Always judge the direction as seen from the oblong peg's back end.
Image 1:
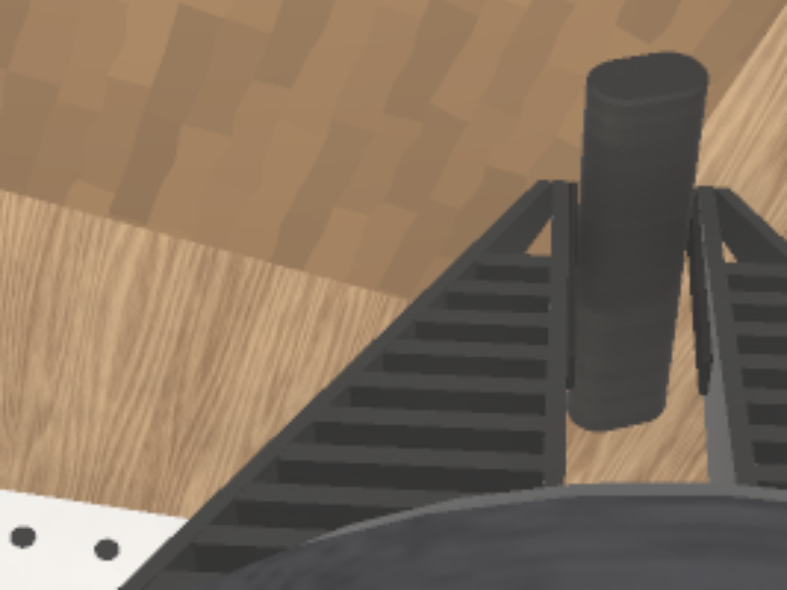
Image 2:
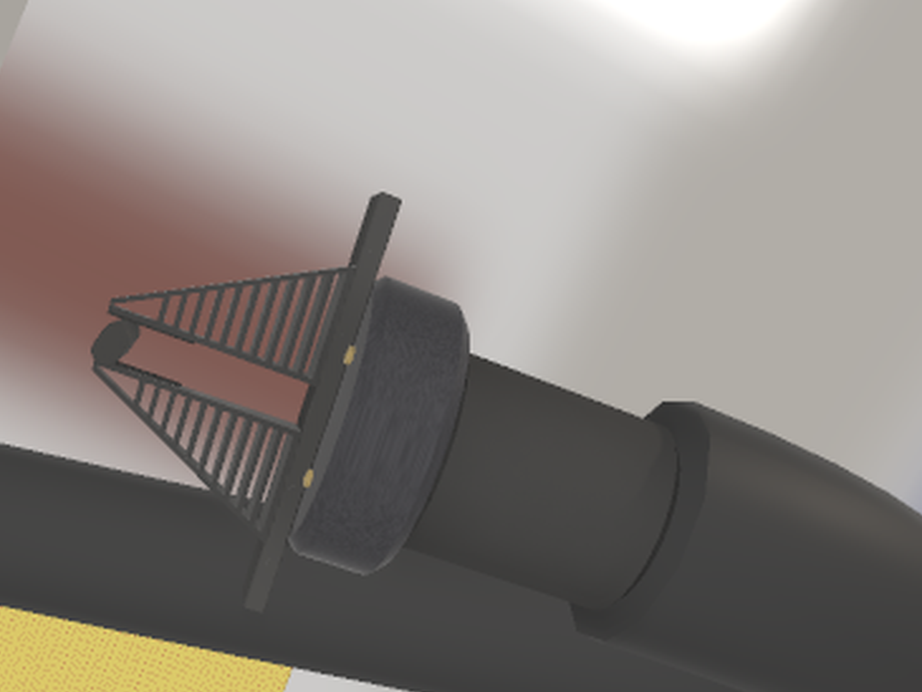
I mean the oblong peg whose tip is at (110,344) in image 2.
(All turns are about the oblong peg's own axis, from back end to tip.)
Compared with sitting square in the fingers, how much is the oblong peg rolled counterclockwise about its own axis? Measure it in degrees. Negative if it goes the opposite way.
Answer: 19

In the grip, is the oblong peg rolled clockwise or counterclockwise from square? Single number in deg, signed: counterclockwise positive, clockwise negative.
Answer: 19
